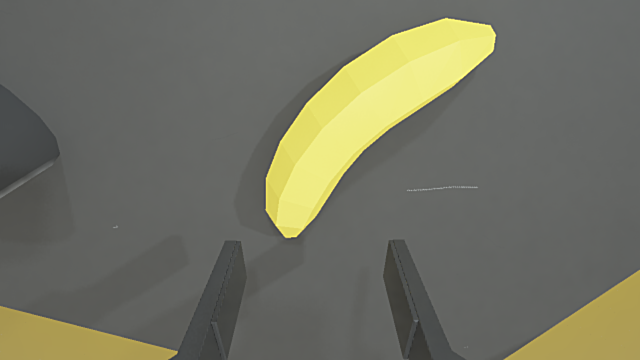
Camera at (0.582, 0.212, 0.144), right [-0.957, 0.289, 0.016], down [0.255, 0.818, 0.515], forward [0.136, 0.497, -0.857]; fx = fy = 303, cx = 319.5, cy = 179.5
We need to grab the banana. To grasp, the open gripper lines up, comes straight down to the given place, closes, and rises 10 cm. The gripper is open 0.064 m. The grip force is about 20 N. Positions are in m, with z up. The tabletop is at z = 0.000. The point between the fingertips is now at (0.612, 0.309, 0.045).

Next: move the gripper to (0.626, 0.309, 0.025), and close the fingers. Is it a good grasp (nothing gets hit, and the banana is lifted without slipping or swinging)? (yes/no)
no
